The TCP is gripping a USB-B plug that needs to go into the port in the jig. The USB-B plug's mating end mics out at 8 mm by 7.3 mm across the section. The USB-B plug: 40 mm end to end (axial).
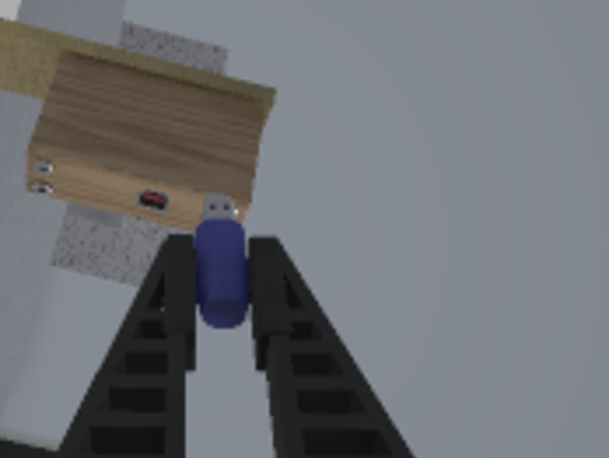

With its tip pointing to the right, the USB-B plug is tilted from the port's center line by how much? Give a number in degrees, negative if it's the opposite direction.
-6

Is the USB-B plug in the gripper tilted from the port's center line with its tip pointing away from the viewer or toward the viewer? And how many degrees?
19° away

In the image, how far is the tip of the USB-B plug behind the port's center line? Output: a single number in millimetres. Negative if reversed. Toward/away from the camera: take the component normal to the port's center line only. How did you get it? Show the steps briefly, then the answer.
Tip at [218, 206], port at [153, 200]
Gap along the axis ≈ 22.2 mm
Pushed straight in, it lands at [229, 141]
Its miss has a component of 72.6 px toward the viewer
Scale that way ≈ 2.25 px/mm
Offset = 72.6 / 2.25 = 32.3 mm
=> -32.3
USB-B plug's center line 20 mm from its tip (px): [220, 255]
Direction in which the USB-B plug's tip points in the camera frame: [0.01, -0.60, 0.80]
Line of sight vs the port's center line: 53°
